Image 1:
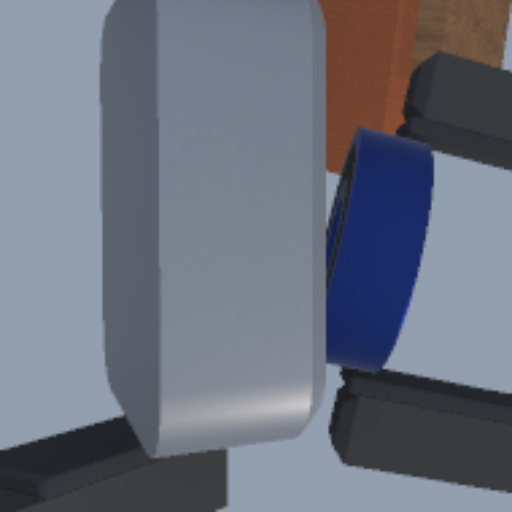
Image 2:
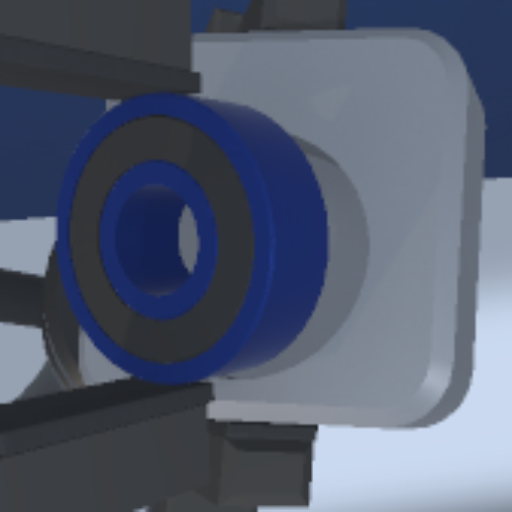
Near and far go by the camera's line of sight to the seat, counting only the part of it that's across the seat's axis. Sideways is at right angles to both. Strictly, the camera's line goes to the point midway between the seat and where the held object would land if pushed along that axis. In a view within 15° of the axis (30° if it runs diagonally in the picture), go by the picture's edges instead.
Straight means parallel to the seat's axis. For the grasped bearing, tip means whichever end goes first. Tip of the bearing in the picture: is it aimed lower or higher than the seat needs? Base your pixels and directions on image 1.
higher
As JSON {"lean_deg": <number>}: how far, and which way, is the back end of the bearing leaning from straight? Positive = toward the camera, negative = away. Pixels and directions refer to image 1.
{"lean_deg": 16}
